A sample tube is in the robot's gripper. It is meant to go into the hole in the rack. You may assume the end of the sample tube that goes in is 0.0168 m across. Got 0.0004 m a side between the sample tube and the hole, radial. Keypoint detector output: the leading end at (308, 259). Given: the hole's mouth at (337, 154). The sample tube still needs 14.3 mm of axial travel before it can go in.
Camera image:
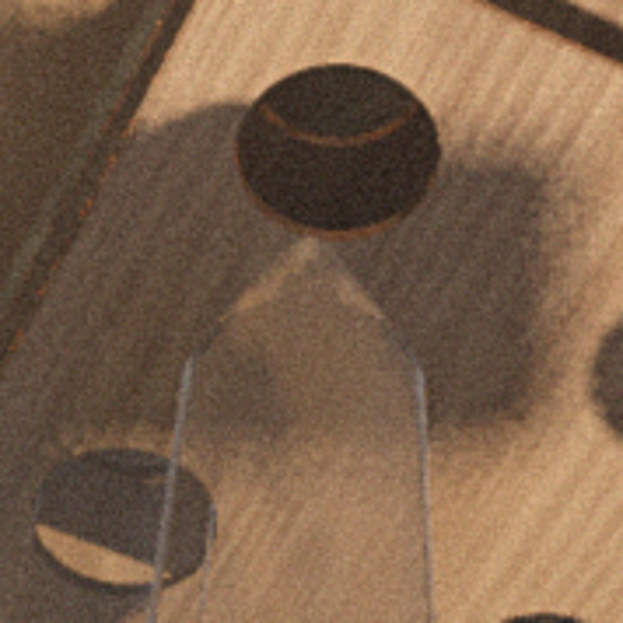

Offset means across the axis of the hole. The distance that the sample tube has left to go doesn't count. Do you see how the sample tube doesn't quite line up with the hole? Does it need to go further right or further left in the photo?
It needs to go further right.
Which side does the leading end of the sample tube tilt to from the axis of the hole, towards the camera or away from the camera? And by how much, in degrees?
Towards, 1 degree
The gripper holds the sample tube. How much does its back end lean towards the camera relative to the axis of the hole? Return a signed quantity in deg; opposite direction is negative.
-1
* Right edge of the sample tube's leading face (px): (335, 260)
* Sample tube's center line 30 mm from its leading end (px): (295, 571)
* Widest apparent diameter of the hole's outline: 206 px
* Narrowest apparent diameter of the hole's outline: 177 px
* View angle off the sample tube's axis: 37 degrees
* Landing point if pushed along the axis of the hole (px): (312, 157)
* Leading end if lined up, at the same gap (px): (336, 256)
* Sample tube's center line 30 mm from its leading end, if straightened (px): (296, 563)
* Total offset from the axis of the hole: 0.0022 m
